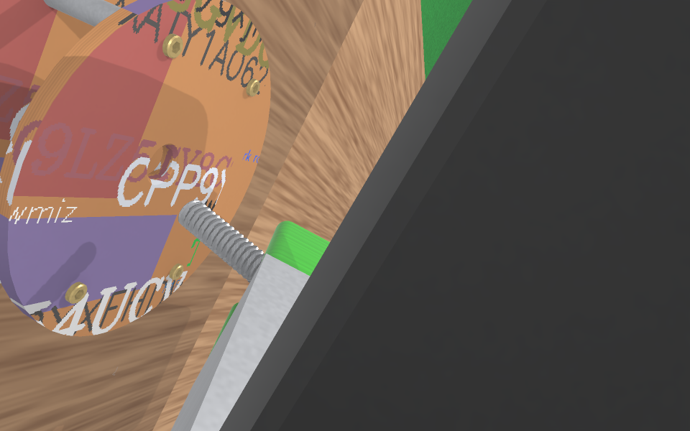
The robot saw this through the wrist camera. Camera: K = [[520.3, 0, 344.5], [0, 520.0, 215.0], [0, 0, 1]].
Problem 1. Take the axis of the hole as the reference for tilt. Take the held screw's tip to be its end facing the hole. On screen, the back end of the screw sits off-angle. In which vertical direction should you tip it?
Up
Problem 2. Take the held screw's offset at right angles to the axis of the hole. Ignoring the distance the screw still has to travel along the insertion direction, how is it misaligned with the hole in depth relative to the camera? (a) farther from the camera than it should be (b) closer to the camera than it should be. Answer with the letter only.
b
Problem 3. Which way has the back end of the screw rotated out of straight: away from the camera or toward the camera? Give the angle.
Toward the camera, 7°
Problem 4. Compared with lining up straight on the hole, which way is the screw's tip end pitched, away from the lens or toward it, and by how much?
Away from the lens, 7°
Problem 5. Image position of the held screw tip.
(189, 211)
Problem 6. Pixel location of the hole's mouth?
(163, 164)
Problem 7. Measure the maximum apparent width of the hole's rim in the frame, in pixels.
37
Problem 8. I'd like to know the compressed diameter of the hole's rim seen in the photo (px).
21
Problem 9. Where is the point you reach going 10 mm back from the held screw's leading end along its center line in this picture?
(225, 241)
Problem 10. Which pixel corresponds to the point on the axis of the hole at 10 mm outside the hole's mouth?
(203, 185)
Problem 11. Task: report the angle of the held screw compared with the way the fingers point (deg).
61
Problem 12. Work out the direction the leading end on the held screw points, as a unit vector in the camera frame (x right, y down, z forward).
[-0.76, -0.55, 0.35]
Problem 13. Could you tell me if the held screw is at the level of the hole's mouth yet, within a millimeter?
no
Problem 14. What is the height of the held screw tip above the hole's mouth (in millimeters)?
11
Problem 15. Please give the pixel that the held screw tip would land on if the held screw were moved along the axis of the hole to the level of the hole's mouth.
(146, 188)
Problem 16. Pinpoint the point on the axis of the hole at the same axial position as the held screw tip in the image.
(206, 186)
